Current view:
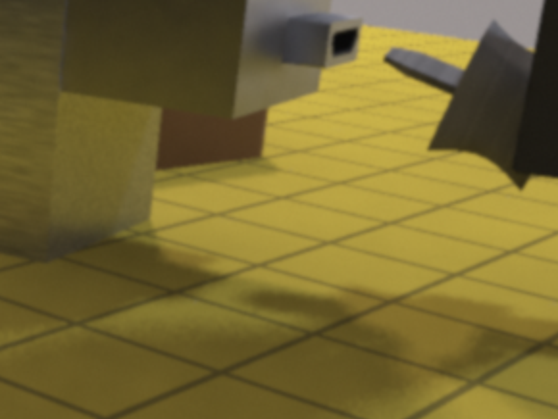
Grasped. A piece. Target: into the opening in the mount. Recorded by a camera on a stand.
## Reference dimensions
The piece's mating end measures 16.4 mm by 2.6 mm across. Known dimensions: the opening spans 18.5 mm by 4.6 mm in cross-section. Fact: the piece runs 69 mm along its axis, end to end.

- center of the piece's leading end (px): x=387, y=54
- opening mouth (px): x=344, y=42
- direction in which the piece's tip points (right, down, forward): [-0.87, -0.44, 0.22]
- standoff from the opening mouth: 9.9 mm
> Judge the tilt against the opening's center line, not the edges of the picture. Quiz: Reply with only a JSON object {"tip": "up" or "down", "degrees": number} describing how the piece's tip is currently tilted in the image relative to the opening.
{"tip": "up", "degrees": 15}
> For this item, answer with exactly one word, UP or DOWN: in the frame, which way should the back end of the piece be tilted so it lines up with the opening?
UP
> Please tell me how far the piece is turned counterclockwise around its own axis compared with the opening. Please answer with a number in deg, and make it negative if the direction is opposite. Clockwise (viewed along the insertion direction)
5
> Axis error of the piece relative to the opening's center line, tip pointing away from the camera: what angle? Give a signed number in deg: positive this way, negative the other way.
-10
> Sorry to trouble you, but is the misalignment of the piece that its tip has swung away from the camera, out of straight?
No
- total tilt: 18°
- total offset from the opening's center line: 1.7 mm
